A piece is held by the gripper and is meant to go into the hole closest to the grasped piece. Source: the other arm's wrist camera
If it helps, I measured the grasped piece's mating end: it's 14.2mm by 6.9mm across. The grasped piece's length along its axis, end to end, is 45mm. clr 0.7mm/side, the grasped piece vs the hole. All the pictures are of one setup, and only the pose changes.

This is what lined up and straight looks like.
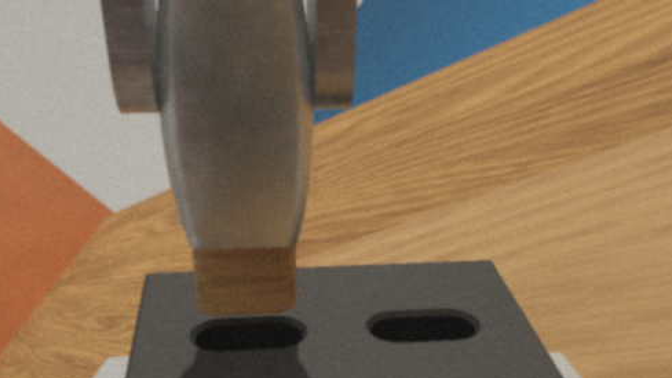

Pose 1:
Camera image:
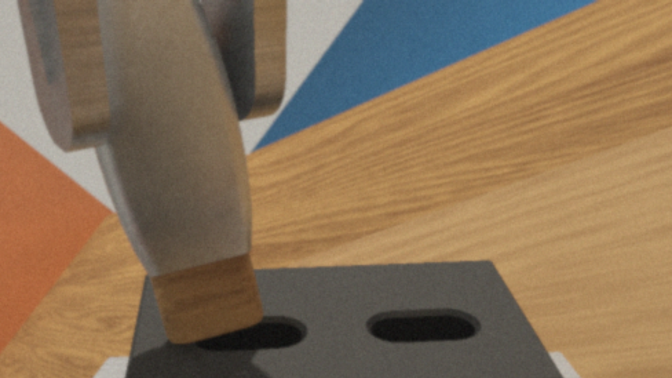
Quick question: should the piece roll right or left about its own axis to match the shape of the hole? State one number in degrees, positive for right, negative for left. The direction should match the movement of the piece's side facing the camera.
-10.2
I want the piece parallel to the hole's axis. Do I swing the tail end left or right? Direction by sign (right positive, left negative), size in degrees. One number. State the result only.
10.0
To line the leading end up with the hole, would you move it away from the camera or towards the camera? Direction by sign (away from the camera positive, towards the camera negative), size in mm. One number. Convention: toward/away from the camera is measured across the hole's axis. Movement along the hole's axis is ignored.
0.7
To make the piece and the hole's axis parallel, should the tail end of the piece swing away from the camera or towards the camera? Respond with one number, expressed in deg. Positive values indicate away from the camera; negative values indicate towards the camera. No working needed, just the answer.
-11.0
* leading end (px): (216, 328)
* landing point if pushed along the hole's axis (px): (217, 337)

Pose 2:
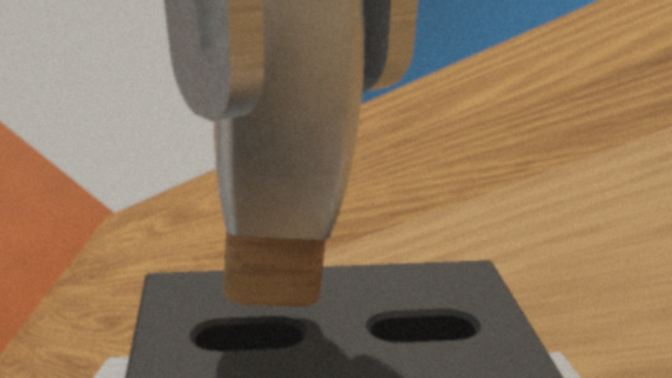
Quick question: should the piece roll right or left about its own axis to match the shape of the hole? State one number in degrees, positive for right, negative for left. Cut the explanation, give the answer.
-3.6
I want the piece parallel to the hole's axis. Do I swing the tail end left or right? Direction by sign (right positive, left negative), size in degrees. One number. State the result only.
-6.1
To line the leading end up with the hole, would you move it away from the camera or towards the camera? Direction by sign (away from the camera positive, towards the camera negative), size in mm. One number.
-2.9
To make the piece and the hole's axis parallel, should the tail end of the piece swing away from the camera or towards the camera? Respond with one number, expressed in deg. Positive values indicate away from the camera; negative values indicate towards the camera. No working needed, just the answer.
-5.2
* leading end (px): (271, 297)
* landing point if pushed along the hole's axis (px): (272, 322)

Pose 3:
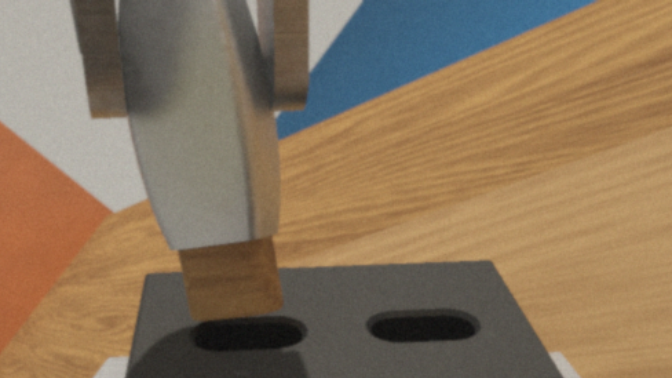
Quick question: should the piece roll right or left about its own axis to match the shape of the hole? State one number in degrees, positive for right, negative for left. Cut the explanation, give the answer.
22.9
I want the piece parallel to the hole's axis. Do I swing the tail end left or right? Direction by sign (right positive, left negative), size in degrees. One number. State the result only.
6.9
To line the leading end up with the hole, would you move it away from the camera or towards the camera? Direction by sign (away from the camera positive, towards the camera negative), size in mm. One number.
-0.8
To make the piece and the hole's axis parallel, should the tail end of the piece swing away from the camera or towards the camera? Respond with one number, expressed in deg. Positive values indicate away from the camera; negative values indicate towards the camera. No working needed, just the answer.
-19.8
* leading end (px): (237, 313)
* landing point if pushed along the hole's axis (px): (238, 330)

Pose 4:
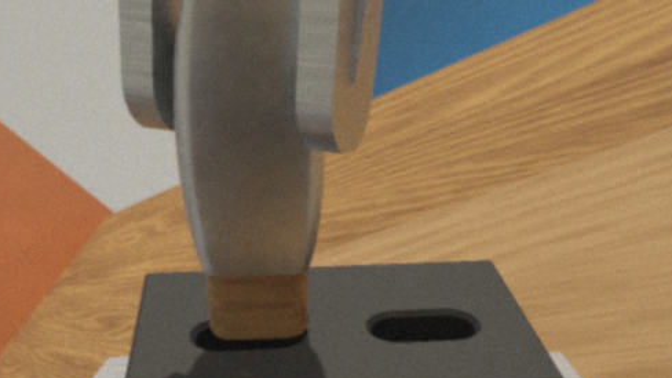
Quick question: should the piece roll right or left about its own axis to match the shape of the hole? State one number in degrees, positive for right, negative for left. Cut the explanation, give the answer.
1.5
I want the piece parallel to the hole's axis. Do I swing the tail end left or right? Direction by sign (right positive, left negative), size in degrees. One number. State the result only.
0.0
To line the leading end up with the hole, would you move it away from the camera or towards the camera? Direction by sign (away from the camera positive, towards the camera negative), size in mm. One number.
-0.7
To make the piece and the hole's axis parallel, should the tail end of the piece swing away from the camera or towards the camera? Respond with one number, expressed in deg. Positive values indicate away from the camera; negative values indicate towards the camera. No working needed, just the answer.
0.0
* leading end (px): (259, 327)
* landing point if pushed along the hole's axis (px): (259, 330)

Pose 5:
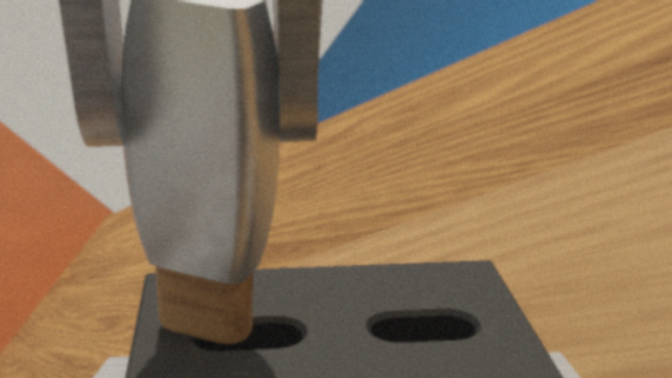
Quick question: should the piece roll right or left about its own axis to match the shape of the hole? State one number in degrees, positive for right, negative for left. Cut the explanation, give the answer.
25.1
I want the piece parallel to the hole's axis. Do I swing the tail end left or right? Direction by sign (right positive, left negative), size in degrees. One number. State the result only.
-3.2
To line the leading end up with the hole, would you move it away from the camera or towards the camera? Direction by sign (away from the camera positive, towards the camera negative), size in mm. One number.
-1.8
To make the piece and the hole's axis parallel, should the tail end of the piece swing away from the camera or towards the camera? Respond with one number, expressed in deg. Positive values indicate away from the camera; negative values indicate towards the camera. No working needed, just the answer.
3.0
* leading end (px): (205, 325)
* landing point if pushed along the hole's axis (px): (205, 329)

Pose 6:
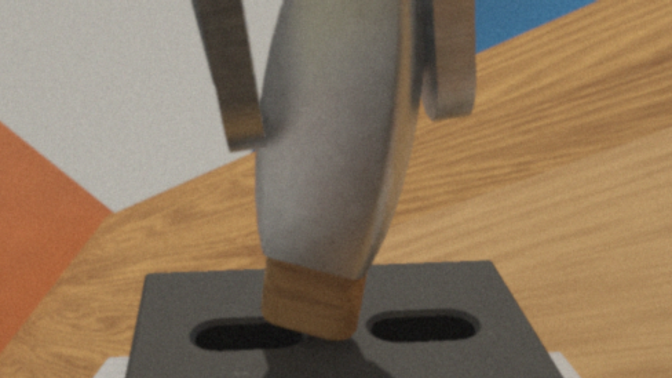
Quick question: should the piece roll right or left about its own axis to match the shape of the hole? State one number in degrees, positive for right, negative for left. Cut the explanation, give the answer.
22.0
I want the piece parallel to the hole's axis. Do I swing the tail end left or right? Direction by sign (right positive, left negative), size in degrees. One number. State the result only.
-7.9
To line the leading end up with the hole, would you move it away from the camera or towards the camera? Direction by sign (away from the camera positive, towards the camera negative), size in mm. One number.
1.6
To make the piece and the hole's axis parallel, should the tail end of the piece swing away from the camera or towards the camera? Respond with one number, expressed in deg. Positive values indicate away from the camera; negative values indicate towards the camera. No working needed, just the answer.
1.9
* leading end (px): (308, 321)
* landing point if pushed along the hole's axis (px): (308, 336)

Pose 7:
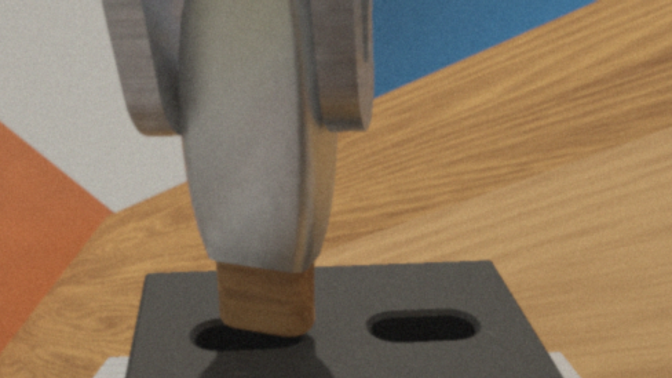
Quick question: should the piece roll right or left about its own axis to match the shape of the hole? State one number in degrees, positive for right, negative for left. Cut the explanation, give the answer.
24.4
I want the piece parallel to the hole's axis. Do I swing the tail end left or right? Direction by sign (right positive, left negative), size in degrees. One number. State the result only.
0.0
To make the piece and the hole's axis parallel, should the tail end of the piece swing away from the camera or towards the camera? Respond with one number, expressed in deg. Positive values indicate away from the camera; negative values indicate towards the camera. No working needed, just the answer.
0.0
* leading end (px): (267, 321)
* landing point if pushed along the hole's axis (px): (267, 332)
